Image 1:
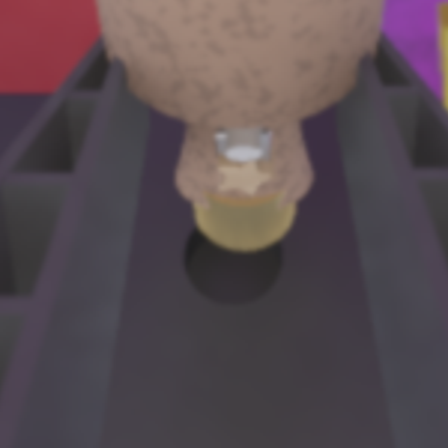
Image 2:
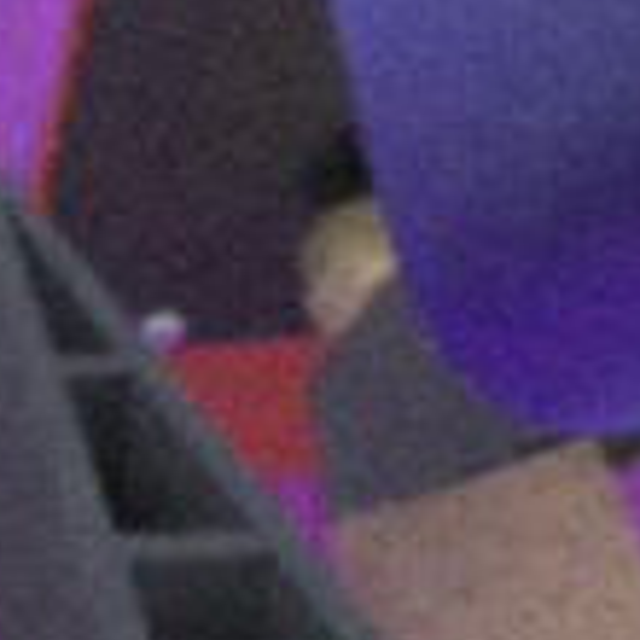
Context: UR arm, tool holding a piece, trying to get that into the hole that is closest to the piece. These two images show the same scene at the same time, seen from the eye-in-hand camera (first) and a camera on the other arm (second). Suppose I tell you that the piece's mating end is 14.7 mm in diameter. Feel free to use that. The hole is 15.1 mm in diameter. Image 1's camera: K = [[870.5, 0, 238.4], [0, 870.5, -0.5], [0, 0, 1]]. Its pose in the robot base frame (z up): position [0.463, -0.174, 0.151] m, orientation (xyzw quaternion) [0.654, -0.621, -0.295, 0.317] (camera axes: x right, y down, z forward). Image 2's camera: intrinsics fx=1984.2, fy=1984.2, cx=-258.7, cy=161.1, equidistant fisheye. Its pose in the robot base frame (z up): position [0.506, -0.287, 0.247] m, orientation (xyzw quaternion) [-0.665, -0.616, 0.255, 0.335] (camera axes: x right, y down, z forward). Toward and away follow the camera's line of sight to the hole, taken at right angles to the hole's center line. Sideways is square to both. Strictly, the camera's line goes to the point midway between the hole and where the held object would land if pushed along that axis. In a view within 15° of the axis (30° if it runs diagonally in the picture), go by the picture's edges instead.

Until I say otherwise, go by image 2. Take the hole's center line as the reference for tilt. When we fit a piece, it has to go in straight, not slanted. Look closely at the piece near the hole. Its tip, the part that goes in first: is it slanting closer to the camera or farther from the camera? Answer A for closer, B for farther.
A
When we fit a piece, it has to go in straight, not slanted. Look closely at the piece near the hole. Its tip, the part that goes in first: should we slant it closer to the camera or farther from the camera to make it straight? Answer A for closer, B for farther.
B
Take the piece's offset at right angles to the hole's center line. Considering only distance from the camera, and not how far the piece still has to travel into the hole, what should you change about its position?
Move it closer to the camera
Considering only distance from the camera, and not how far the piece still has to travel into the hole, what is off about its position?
It is too far from the camera
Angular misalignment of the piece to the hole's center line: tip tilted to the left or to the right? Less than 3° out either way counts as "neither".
Right
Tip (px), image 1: (244, 208)
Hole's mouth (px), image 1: (233, 255)
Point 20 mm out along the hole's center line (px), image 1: (230, 196)
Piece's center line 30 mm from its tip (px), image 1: (242, 69)
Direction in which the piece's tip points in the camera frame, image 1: [0.01, 0.74, 0.67]
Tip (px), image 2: (355, 235)
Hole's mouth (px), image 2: (354, 169)
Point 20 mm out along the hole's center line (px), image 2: (419, 280)
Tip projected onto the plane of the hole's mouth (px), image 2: (332, 196)
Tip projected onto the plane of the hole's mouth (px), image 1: (244, 229)
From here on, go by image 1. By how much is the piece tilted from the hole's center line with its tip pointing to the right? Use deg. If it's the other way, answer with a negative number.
0
